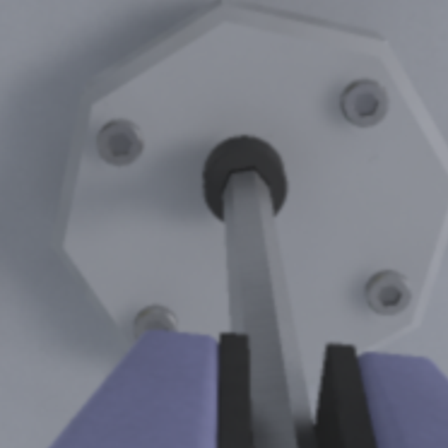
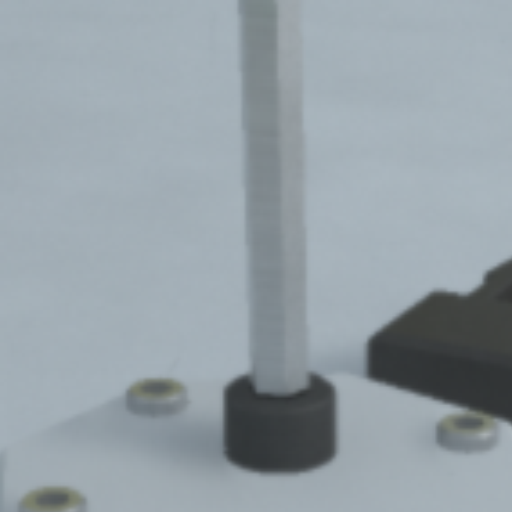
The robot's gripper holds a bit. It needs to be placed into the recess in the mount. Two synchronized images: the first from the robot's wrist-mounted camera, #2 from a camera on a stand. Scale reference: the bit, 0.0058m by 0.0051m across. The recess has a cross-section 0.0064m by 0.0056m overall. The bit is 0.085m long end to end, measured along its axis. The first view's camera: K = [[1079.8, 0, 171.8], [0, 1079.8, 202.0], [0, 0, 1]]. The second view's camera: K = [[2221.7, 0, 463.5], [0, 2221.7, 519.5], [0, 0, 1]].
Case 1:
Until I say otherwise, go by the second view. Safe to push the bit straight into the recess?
Yes. It's lined up and straight, so push it straight in.
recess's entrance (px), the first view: x=245, y=189
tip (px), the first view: x=245, y=189
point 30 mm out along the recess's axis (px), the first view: x=256, y=273
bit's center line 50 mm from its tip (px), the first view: x=266, y=364
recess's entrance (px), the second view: x=279, y=388
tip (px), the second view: x=279, y=387
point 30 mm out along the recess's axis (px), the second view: x=273, y=81
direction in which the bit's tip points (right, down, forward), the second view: [-0.01, 0.89, 0.45]
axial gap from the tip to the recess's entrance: 0.2 mm
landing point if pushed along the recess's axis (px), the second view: x=279, y=388
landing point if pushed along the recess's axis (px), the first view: x=245, y=189

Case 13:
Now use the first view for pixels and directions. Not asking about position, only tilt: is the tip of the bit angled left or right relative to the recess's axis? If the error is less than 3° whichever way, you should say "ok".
ok
